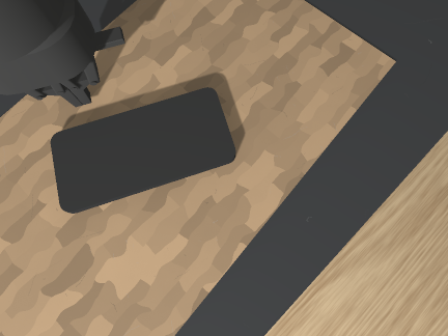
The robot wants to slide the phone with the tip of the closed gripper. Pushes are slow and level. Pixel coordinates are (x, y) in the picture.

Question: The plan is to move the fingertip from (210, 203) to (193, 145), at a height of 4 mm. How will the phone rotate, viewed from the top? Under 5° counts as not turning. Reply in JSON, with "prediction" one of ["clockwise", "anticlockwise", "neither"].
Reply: {"prediction": "anticlockwise"}
